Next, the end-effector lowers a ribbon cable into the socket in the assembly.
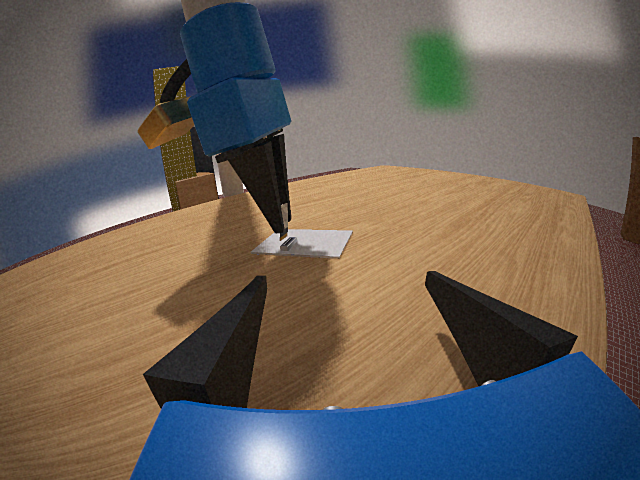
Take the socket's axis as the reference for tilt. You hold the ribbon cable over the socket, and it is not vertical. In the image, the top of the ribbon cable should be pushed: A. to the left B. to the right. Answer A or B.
A

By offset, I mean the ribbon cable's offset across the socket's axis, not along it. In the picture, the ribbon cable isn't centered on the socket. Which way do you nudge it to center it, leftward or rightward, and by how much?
Rightward, 5 mm

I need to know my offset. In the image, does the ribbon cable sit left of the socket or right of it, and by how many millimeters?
Left of it, 5 mm
